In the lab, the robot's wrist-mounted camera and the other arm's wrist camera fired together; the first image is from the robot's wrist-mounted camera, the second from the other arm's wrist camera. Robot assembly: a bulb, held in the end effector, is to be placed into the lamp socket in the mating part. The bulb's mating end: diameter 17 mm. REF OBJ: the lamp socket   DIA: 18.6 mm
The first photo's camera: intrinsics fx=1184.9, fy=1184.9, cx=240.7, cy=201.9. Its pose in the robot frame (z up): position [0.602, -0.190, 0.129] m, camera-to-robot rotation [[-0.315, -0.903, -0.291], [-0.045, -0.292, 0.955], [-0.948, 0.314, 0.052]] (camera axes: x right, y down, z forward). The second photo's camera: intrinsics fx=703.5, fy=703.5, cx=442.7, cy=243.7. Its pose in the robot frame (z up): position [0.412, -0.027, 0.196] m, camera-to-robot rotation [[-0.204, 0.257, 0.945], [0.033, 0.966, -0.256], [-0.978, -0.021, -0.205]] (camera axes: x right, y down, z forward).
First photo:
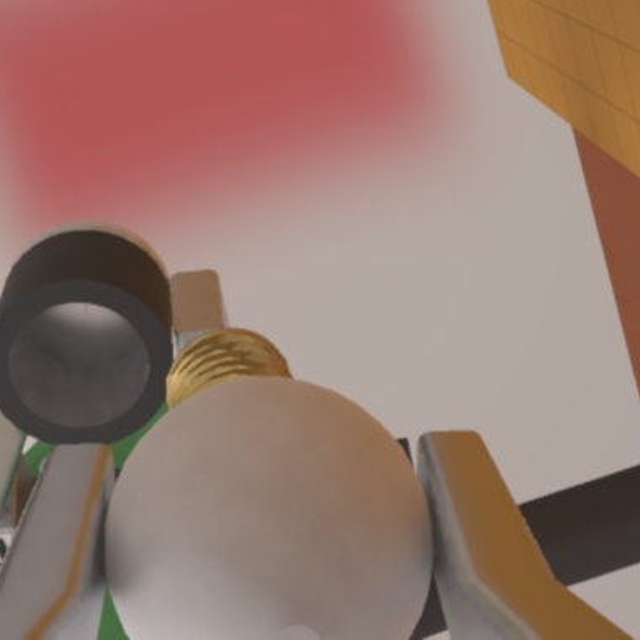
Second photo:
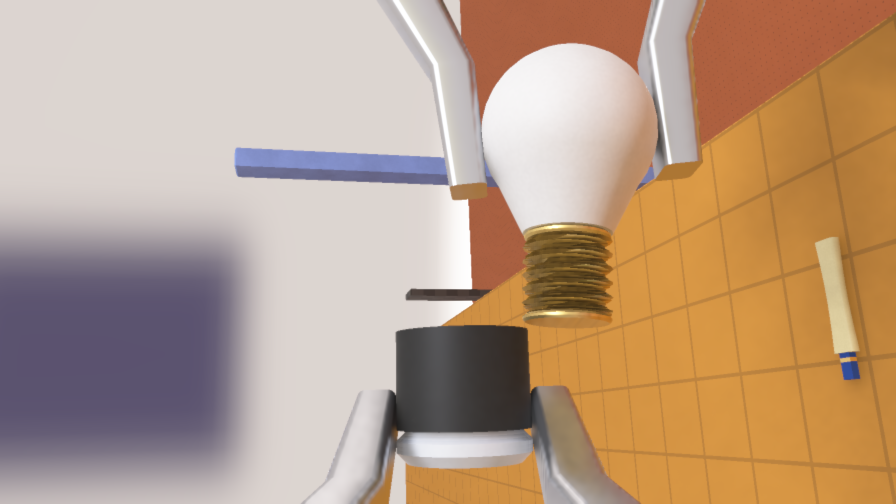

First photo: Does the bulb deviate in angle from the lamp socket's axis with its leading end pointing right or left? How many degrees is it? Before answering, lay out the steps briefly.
Leading end at [227, 381]
50 mm back along its center line: [287, 617]
If it were straight, that would be at [254, 636]
The difference has a component of 32.0 px right
At about 10.51 px/mm, that's 32.0 / 10.51 = 3.0 mm
Its back end leans asin(3.0 / 50) = 3° that way, so its leading end points left
=> 3° left

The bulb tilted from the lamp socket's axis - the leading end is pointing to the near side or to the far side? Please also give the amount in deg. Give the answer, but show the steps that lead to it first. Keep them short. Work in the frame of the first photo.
If it were straight, the bulb would be seen about 29° from end-on
It's seen about 27° from end-on
Its back end leans 29 - 27 = 2° to the near side, so its leading end points to the far side
=> 2° to the far side

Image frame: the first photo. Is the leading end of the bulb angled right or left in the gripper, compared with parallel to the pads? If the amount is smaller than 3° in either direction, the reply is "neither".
Left

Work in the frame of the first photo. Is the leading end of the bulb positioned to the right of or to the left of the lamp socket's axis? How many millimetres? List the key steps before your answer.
Leading end at [227, 381], lamp socket at [79, 366]
Gap along the axis ≈ 0.7 mm
Pushed straight in, it lands at [227, 379]
Its miss has a component of 148.7 px right
Scale that way ≈ 7.48 px/mm
Offset = 148.7 / 7.48 = 19.9 mm
=> 19.9 mm right

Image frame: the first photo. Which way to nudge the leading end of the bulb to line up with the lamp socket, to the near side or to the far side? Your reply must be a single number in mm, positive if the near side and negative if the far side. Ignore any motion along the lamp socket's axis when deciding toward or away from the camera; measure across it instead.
1.8

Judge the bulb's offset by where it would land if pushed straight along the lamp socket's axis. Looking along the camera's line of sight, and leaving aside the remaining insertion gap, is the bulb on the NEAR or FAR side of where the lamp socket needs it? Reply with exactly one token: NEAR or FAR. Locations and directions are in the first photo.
FAR
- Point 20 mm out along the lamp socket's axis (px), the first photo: [67, 446]
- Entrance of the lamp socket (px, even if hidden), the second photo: [461, 331]
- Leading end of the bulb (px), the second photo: [567, 323]
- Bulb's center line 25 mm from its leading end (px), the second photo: [567, 193]
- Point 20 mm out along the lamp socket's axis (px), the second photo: [458, 229]
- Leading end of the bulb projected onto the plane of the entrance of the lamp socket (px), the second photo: [567, 326]

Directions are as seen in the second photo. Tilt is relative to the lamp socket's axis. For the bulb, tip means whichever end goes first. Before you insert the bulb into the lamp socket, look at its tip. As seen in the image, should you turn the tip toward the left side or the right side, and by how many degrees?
The right side, 4 degrees

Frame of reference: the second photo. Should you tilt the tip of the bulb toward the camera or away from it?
away

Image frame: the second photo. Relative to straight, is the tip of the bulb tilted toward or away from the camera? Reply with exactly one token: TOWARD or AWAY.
TOWARD
